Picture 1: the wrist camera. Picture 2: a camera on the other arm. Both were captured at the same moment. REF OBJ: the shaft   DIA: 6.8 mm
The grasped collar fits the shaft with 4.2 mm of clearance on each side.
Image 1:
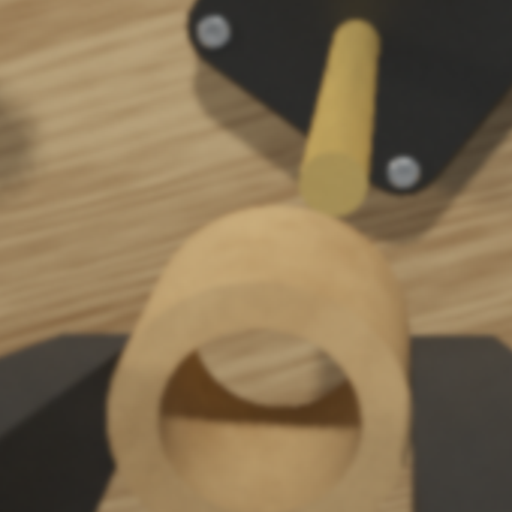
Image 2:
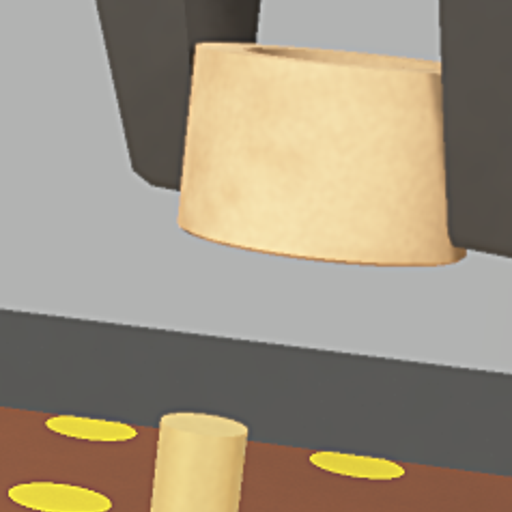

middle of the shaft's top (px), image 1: (333, 184)
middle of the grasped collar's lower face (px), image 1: (279, 326)
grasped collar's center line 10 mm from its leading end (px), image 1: (267, 389)
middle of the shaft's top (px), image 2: (204, 424)
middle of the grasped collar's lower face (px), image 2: (319, 240)
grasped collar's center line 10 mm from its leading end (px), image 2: (334, 115)
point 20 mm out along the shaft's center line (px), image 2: (233, 176)
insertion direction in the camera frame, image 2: [-0.08, 0.98, 0.16]
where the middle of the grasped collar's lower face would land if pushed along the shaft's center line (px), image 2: (296, 424)
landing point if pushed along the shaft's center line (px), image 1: (296, 253)

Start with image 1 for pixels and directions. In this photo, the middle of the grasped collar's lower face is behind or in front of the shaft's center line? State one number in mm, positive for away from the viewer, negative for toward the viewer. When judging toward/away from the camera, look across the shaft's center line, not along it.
8.0

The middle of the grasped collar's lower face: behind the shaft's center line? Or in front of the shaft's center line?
behind

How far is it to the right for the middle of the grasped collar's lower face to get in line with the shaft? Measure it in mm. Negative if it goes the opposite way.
2.3

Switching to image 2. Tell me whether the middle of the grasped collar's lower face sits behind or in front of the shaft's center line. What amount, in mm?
behind, 4.2 mm

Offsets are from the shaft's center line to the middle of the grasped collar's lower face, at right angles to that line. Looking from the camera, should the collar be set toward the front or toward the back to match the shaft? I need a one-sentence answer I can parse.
It should be set toward the front.
